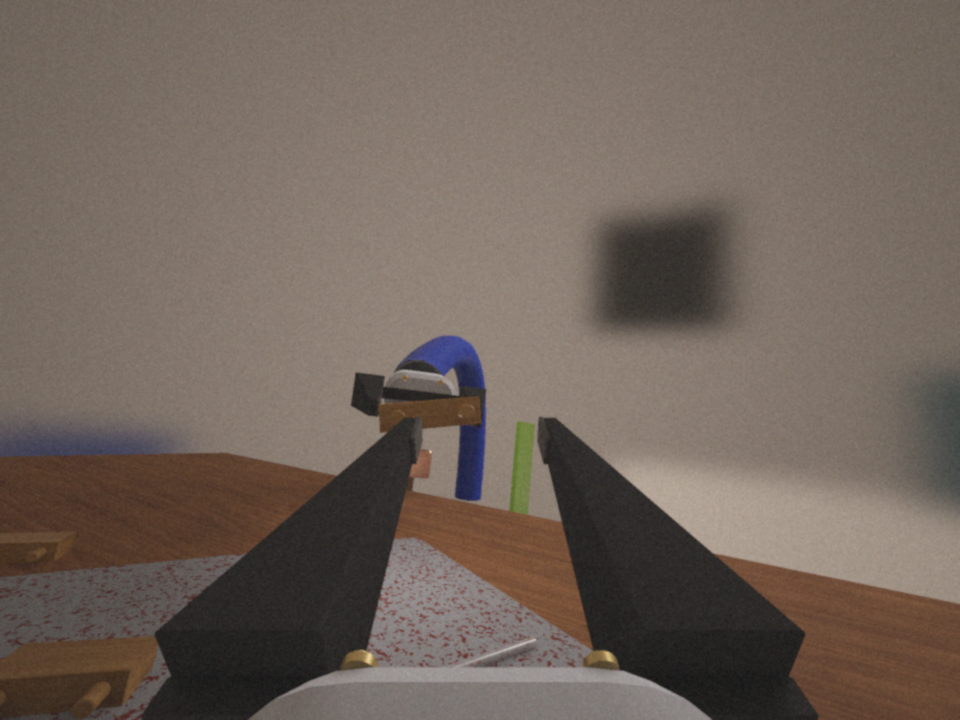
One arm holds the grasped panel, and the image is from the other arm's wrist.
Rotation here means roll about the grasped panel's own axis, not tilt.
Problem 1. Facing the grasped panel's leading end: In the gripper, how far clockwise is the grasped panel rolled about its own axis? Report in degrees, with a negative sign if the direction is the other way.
-11
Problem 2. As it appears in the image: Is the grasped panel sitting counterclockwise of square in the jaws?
Yes
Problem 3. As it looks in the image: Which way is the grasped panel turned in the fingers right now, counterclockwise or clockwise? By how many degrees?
Counterclockwise, 11 degrees
